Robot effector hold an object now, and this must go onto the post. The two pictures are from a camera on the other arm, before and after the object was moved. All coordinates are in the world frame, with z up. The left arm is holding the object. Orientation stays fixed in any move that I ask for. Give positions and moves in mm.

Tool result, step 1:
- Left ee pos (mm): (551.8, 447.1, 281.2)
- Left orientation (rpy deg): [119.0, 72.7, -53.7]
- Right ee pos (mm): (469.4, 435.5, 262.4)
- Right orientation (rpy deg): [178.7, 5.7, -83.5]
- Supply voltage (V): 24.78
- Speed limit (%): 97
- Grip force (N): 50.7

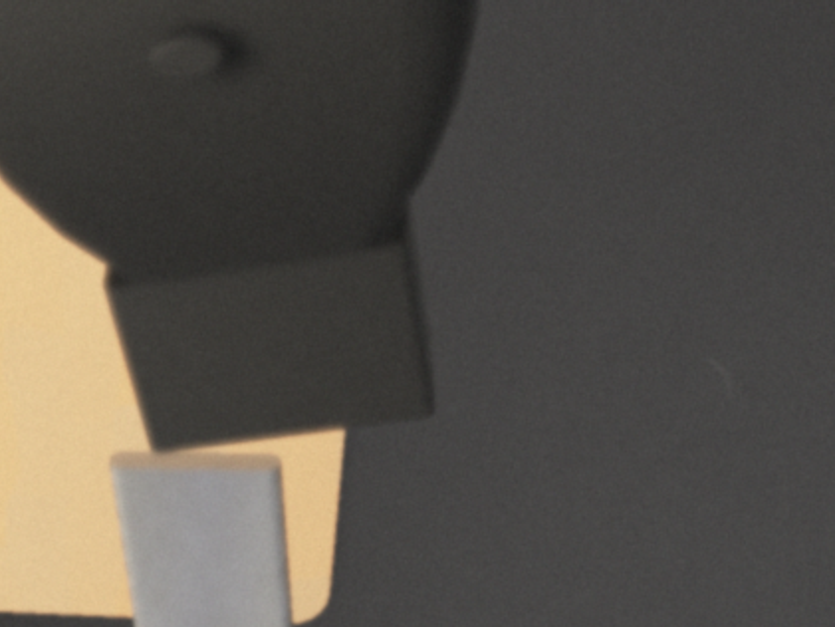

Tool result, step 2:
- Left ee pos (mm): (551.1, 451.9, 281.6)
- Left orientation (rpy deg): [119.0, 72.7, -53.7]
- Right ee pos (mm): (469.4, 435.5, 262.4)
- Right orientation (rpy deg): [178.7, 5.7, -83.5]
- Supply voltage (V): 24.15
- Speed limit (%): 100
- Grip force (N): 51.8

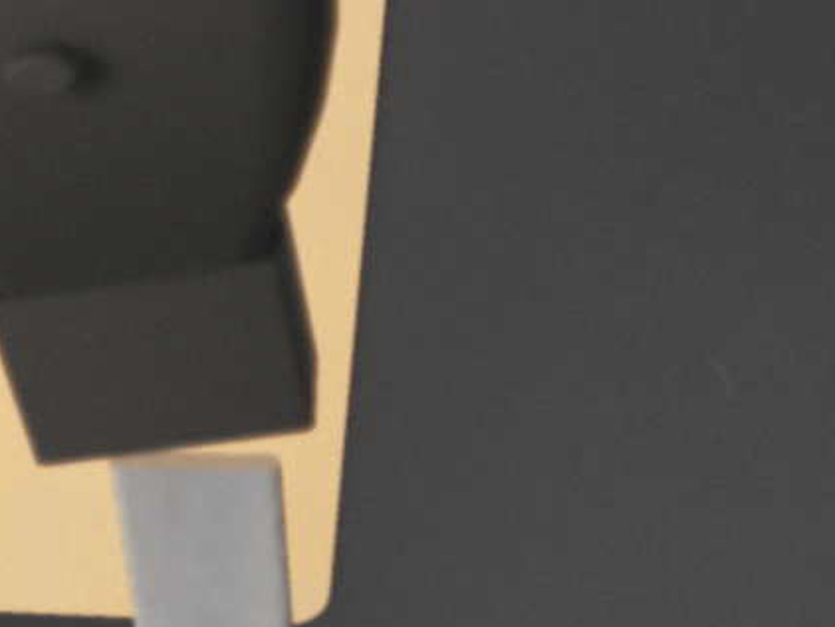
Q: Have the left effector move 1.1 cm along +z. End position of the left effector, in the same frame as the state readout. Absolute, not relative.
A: (551.1, 451.9, 292.6)
